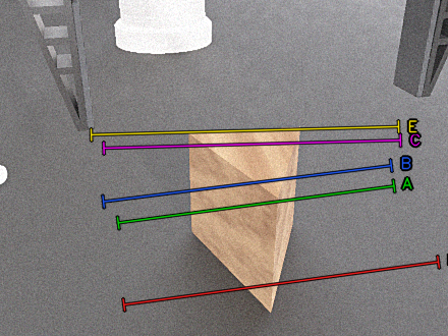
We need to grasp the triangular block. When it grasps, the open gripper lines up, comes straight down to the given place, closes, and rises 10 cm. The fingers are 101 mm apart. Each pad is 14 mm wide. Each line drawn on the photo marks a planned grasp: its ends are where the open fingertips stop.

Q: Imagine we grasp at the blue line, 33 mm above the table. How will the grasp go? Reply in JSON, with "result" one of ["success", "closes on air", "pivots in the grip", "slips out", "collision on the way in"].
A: {"result": "success"}
